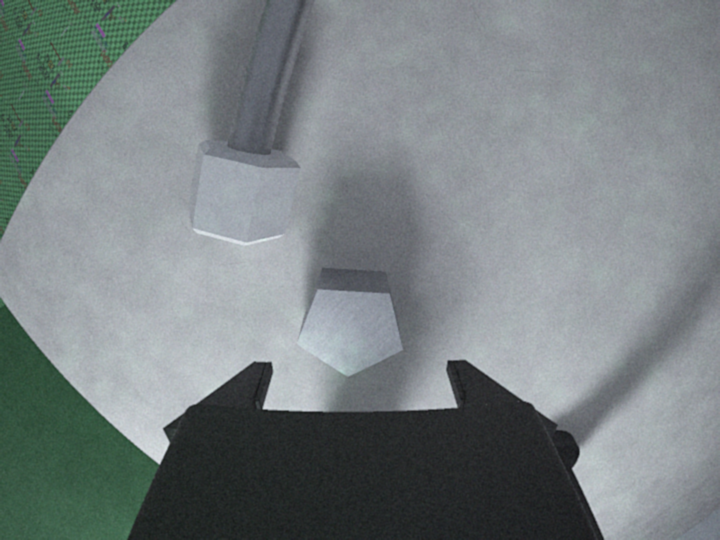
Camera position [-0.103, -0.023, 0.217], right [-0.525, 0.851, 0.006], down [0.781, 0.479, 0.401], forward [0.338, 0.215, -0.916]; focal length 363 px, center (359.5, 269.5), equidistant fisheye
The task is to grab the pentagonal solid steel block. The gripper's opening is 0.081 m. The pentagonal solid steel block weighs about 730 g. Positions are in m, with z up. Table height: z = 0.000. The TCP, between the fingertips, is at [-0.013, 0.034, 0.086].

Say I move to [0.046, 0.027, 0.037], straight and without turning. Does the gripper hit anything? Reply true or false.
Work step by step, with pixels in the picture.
Path of the gripper's tip: [359, 367] to [302, 375]
Height above the table: 0.086 m to 0.037 m
Nothing is in the way.
Answer: false
